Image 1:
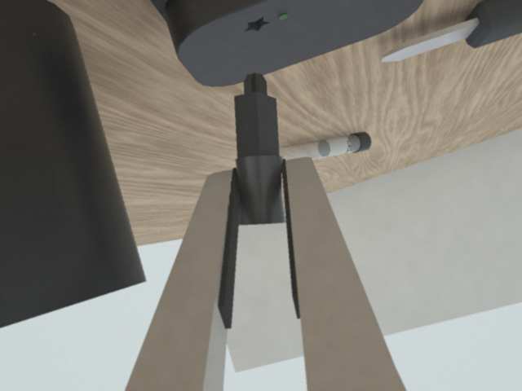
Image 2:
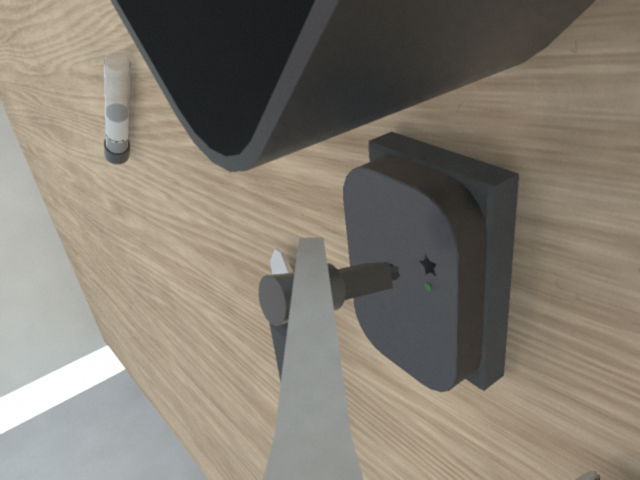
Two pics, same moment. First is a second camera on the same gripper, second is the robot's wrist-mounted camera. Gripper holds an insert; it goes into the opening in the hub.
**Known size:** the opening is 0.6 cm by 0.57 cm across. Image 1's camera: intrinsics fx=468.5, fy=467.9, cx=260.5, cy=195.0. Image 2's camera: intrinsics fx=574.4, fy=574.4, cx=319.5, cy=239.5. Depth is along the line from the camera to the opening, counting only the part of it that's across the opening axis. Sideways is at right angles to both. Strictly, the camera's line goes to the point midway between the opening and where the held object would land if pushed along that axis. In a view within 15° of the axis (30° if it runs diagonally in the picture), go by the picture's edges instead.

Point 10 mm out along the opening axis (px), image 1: (270, 68)
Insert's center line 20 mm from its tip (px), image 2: (320, 289)
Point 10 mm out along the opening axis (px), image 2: (396, 284)
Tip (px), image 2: (395, 271)
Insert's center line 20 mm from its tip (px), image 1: (259, 170)
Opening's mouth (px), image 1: (256, 25)
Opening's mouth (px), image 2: (428, 266)
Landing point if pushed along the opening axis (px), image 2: (428, 252)
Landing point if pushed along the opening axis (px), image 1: (240, 30)
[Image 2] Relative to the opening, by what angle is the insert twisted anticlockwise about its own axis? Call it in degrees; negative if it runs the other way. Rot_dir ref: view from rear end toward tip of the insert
25.2
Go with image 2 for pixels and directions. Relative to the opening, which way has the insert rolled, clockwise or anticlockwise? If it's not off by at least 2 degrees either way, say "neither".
Anticlockwise
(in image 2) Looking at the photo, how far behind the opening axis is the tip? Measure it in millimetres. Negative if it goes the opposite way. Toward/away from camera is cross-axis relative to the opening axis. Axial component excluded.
-3
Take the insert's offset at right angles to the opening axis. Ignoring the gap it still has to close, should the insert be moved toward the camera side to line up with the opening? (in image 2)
No
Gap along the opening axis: 10 mm
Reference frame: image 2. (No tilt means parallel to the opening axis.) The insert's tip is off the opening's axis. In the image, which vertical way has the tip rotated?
Down
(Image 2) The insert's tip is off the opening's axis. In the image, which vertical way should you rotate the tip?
Up
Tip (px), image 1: (254, 74)
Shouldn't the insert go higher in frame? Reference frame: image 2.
No
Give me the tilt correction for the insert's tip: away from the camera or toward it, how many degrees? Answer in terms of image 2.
Toward the camera, 8.7°
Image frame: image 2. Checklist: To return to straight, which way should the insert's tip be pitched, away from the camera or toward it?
The tip should be pitched 8.7° toward the camera.
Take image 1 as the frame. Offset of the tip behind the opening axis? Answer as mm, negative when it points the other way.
0
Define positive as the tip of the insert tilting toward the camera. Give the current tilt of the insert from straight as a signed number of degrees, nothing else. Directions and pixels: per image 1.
2.5
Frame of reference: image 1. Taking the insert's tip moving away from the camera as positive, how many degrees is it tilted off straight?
-2.5°
